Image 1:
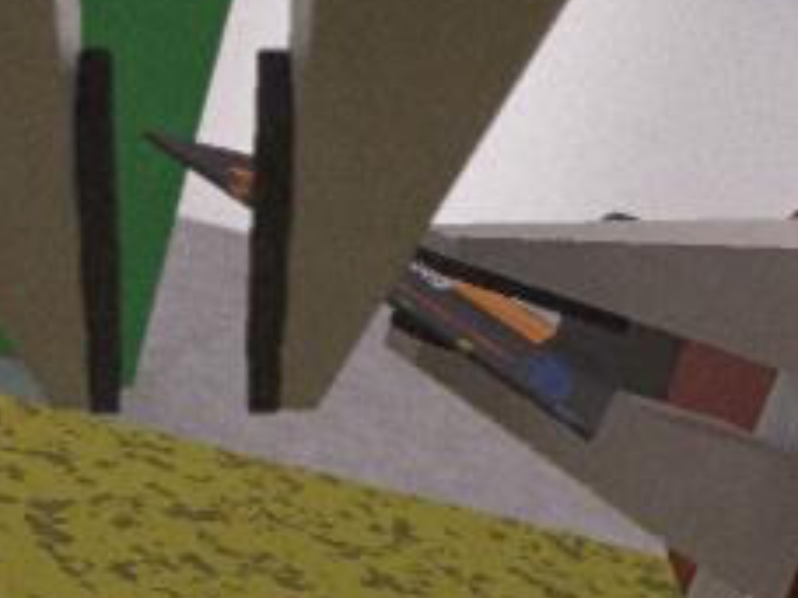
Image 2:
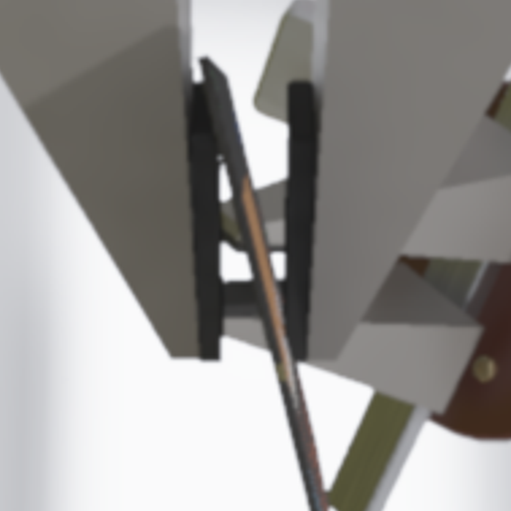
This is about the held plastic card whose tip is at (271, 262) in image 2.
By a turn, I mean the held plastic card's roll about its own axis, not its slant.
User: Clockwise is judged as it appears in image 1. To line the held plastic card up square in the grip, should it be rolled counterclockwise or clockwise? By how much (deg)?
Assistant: 13.7° counterclockwise

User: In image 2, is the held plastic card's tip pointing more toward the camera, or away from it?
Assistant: away

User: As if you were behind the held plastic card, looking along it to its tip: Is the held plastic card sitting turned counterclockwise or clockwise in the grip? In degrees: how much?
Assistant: 13.7° counterclockwise

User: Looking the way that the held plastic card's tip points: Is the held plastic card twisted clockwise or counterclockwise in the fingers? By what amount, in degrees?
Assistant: 13.7° counterclockwise
